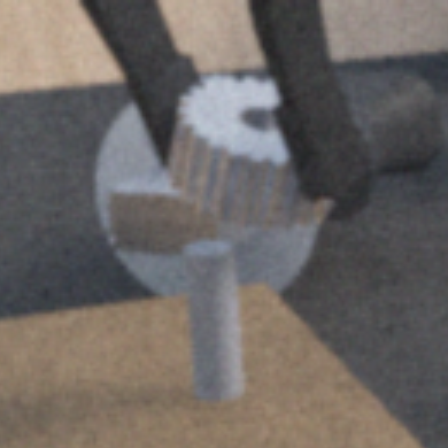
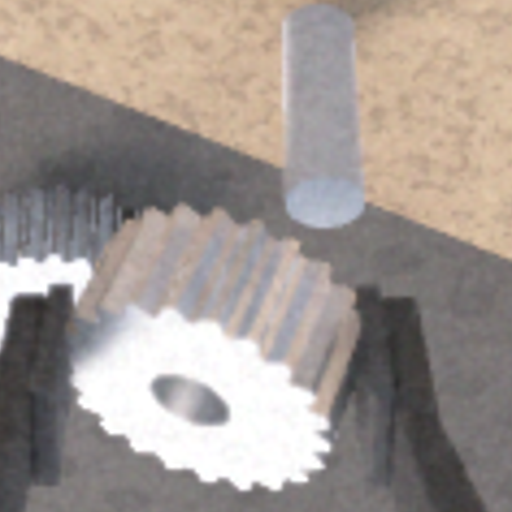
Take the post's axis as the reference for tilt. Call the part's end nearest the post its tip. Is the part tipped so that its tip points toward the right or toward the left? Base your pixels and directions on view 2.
Its tip points toward the right.

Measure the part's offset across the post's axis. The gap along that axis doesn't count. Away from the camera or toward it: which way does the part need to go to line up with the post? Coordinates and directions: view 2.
toward

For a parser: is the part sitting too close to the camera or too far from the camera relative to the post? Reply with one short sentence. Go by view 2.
It is too far from the camera.

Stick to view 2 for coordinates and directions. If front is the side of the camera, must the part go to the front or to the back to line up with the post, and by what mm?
To the front, 1.2 mm.

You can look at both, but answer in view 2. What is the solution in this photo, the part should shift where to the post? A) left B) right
B

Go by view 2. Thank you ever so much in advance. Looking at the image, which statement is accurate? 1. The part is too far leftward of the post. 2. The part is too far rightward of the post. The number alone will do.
1

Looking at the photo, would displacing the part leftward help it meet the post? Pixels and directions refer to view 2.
No
